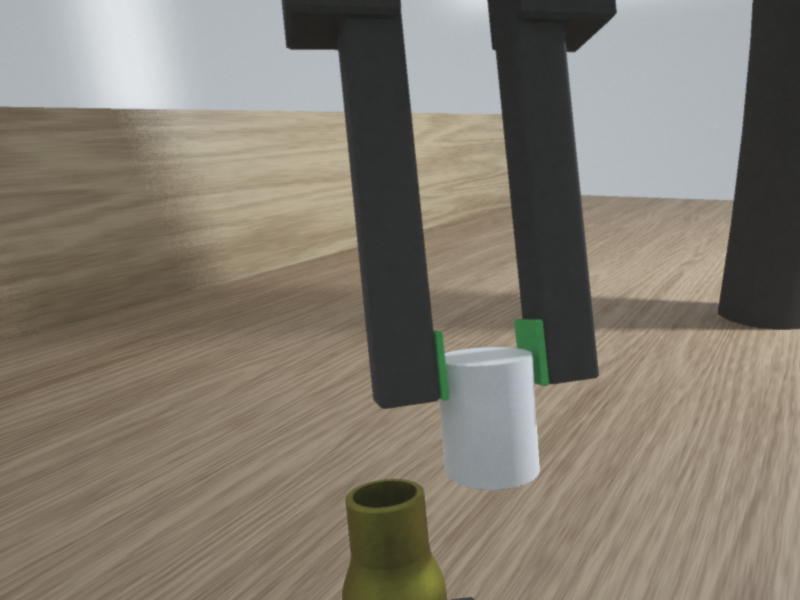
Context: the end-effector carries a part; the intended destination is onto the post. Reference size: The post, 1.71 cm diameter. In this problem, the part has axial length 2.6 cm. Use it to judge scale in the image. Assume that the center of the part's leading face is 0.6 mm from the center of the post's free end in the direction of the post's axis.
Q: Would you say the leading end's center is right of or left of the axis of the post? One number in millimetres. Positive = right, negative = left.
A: 23.9
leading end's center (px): [491, 469]
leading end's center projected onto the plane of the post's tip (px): [491, 472]
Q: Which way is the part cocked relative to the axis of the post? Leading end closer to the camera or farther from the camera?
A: farther
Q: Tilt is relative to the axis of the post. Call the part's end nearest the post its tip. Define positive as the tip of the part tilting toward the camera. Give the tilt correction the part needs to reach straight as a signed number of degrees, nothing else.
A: 3
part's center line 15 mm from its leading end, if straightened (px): [485, 404]
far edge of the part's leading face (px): [485, 452]
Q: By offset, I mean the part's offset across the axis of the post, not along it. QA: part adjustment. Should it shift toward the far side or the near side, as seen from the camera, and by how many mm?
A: Near side, 7.1 mm
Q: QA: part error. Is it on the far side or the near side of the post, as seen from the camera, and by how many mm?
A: Far side, 7.1 mm
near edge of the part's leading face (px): [498, 490]
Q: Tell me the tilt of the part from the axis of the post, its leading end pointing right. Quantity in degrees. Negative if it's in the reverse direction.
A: -1
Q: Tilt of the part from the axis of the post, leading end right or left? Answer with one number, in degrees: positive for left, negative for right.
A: 1
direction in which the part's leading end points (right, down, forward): [0.08, 0.99, 0.07]
